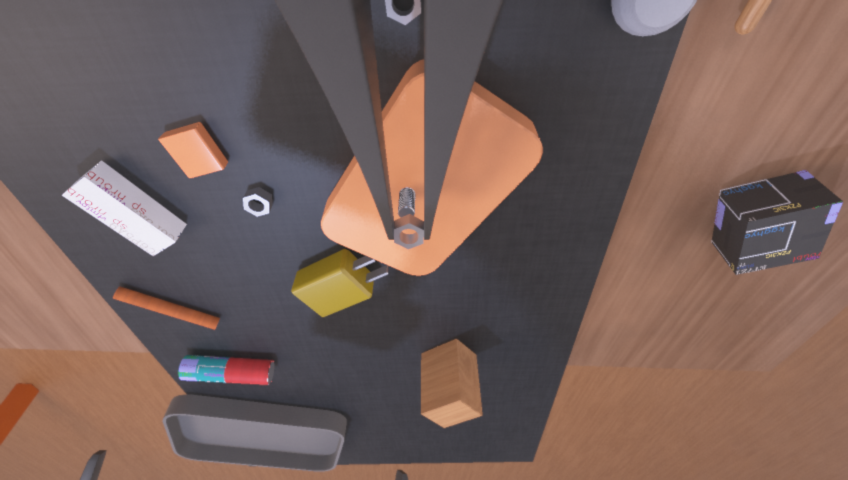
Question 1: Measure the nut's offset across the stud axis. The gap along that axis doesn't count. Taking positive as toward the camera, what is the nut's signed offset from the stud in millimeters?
-1.7 mm

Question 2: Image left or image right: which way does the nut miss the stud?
Image right
